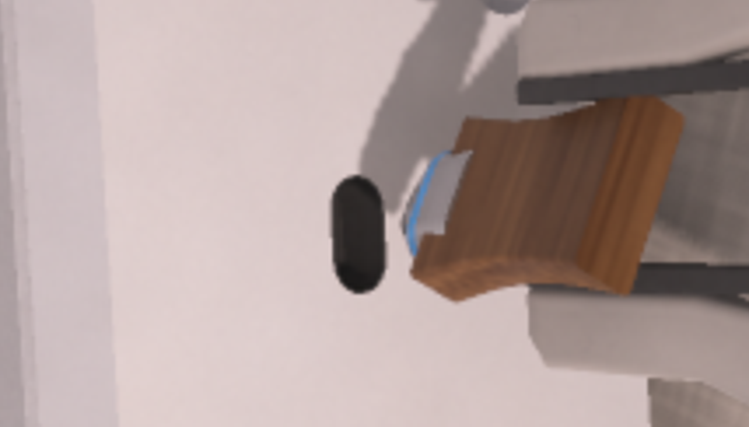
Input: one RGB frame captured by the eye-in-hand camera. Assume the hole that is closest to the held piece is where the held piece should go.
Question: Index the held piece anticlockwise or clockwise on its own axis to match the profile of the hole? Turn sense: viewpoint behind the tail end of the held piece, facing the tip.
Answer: Anticlockwise
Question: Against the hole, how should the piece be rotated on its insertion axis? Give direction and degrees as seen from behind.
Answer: Anticlockwise 30°
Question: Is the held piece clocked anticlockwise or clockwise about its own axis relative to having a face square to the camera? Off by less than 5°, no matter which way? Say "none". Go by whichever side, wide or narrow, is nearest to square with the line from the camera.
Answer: Clockwise
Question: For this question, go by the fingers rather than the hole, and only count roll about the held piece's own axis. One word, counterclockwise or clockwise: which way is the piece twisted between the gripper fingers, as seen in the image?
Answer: clockwise
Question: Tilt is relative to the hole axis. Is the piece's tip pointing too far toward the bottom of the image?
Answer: Yes
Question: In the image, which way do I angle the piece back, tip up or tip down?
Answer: Tip up
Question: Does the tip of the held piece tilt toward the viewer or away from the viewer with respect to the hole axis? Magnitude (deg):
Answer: 4° away
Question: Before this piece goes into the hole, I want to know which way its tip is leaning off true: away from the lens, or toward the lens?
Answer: Away from the lens
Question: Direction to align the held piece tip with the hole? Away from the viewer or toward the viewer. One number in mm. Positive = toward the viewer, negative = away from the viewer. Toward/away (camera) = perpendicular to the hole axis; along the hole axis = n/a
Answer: -2
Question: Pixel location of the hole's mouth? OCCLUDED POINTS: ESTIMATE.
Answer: x=358, y=234
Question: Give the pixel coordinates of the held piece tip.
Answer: x=416, y=214
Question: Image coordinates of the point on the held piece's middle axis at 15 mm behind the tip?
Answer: x=521, y=202
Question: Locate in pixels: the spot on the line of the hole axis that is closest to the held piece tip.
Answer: x=429, y=232
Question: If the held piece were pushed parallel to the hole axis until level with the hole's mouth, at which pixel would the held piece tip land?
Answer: x=346, y=217
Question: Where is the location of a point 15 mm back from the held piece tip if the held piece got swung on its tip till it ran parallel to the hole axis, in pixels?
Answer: x=530, y=209
